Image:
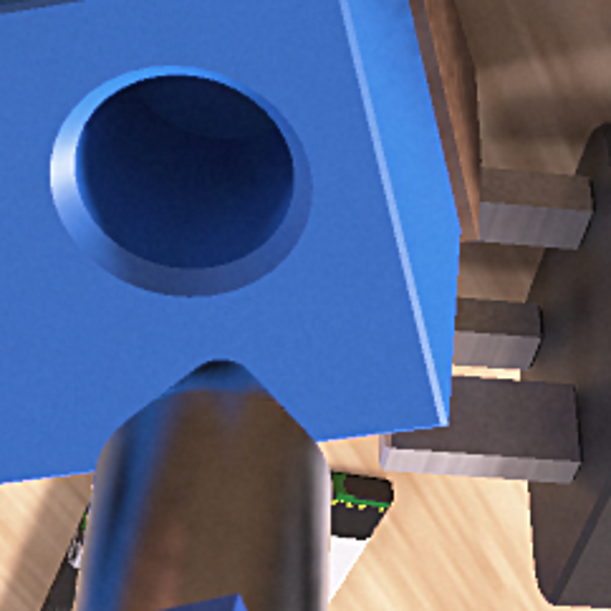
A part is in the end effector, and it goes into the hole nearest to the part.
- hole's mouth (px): (180,183)
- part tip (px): (222,386)
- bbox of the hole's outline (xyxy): [71, 84, 291, 280]
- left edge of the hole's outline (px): (72,156)
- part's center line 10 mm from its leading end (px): (210,512)
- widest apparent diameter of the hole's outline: 224 px
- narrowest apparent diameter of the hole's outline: 192 px
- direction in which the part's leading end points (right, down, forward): [0.00, -0.43, 0.90]
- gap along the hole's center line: 25.0 mm

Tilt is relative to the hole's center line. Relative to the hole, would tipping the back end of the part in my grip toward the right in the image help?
No

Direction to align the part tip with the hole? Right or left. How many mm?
5.9 mm left

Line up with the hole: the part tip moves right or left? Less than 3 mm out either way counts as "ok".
left

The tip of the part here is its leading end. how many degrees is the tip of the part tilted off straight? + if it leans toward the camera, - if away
+5°

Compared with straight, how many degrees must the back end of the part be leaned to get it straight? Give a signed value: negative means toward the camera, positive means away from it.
-5°

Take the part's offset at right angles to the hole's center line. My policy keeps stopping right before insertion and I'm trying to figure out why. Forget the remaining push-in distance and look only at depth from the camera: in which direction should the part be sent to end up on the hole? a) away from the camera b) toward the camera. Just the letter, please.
a

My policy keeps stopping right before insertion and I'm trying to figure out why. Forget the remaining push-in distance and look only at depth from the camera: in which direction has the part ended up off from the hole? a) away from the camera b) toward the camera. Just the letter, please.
b
